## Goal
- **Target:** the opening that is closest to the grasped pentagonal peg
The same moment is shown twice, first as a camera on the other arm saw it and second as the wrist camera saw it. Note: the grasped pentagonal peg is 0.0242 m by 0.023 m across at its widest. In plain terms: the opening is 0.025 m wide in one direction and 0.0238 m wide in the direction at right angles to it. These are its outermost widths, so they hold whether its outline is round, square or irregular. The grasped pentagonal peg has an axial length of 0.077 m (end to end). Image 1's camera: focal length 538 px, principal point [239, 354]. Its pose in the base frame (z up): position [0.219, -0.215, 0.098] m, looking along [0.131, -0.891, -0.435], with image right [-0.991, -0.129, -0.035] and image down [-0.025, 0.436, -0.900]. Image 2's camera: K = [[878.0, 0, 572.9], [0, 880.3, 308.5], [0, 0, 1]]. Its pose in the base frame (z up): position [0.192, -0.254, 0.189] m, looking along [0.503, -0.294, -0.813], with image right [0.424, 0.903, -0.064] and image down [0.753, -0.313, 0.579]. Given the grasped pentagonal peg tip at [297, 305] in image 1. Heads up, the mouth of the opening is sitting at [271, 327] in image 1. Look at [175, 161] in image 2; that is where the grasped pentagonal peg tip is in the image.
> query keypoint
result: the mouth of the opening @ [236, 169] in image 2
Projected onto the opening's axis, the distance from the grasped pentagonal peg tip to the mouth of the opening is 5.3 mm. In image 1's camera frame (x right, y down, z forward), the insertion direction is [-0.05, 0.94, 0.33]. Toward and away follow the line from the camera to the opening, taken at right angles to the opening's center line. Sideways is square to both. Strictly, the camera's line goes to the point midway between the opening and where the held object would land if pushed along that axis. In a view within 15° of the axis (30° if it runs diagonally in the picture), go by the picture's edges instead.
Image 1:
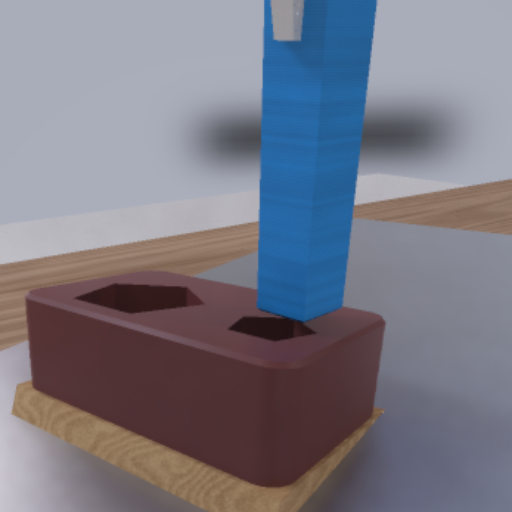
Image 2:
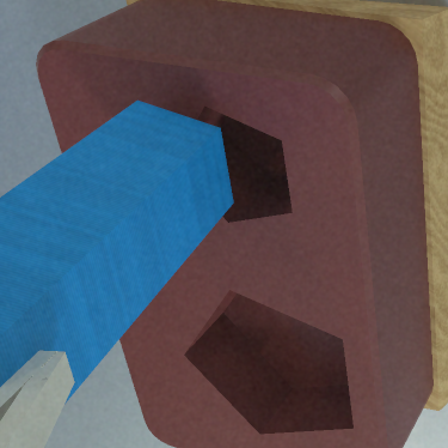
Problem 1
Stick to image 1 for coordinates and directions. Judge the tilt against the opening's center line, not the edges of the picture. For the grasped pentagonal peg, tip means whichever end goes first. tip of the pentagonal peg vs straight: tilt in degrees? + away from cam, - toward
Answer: +12°

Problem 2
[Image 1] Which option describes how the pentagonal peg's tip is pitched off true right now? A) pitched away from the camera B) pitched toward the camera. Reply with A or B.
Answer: A

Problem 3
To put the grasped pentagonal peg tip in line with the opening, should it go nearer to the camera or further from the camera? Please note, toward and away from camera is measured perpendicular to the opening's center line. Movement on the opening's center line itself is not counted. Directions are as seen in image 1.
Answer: Nearer

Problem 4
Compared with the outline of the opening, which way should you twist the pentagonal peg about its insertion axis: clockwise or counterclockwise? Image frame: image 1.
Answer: Twist it clockwise.

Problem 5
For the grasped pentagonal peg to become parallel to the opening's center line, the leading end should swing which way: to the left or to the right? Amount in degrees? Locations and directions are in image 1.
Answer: Left, 1°

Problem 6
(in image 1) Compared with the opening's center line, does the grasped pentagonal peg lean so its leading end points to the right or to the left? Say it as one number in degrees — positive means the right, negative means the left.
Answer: 1
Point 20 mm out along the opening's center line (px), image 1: [276, 256]
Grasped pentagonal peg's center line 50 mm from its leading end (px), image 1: [310, 117]
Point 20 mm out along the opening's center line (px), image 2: [177, 219]
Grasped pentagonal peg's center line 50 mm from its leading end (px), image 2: [31, 294]
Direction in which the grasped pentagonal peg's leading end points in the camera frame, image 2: [0.01, -0.51, 0.86]
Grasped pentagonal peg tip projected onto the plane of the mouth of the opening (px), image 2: [190, 149]
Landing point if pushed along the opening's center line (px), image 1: [296, 323]
